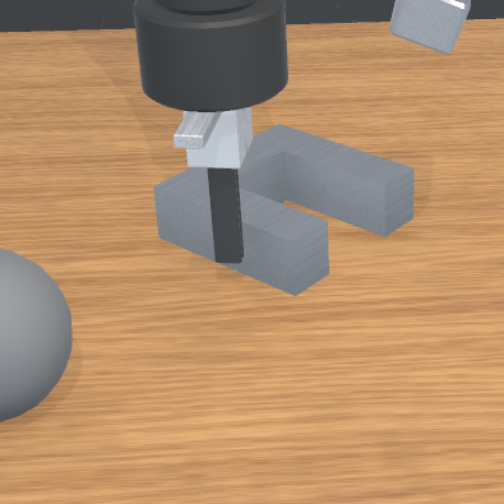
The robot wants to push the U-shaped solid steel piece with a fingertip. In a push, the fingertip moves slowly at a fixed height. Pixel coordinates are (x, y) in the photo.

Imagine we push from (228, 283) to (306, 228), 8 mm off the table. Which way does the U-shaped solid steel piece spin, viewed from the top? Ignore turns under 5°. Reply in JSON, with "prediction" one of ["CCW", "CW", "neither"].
{"prediction": "CCW"}
